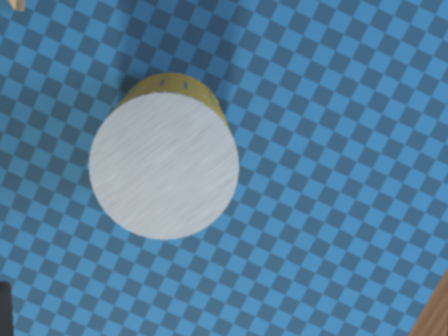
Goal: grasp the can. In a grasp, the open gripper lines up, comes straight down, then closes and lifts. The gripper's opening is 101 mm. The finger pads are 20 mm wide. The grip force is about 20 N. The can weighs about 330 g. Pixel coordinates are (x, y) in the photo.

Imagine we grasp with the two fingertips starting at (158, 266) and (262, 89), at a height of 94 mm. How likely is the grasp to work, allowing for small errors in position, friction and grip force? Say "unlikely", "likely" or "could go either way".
could go either way
